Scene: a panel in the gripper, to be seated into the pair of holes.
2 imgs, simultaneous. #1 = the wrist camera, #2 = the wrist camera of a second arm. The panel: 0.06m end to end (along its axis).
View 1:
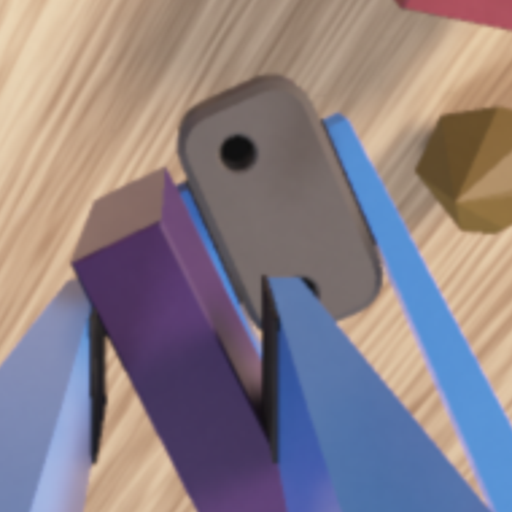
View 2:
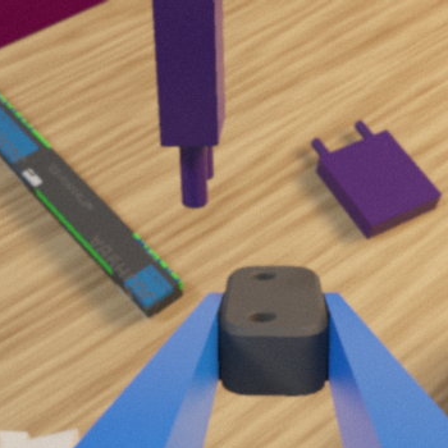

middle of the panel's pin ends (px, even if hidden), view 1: (191, 288)
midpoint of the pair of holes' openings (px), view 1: (268, 224)
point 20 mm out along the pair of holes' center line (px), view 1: (276, 246)
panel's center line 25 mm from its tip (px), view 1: (192, 327)
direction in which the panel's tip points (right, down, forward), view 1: [0.03, -0.21, 0.98]
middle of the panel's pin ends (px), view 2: (199, 191)
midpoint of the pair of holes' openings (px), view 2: (262, 294)
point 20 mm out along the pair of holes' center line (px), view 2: (262, 211)
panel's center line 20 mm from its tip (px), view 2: (195, 99)
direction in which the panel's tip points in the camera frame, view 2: [0.01, 0.92, 0.38]
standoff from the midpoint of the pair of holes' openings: 24.7 mm
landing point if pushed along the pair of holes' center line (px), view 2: (203, 293)
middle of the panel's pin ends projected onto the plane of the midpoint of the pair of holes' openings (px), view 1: (190, 257)
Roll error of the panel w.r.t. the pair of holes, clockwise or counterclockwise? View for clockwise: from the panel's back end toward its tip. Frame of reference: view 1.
counterclockwise
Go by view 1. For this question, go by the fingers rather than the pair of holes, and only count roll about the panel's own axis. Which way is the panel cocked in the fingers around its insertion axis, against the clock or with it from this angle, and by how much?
Against the clock, 25°
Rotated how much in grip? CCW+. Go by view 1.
+25°
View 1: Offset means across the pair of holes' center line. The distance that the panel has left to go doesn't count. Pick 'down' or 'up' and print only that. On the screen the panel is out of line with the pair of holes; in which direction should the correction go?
up
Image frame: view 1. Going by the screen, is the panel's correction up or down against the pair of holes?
The correction is up on the screen.
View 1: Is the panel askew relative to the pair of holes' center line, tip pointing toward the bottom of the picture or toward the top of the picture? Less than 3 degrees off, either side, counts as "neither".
neither
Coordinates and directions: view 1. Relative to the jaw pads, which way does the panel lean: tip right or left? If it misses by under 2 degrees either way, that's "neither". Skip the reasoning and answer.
neither
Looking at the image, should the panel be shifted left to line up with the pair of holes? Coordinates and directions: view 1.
No
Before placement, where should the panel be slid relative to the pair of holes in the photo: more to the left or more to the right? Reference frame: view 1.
It should be slid more to the right.
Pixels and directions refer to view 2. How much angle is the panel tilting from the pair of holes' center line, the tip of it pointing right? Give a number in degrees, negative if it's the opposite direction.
0
